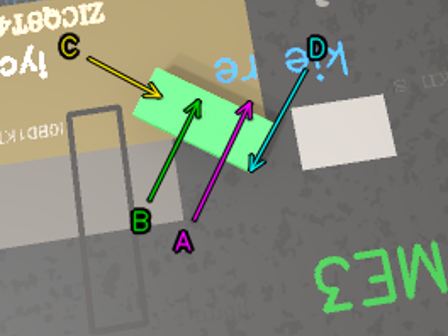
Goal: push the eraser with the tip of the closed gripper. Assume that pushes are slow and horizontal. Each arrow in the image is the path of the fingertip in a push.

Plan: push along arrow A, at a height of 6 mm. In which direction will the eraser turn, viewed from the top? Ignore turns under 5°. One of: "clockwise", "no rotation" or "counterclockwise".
counterclockwise
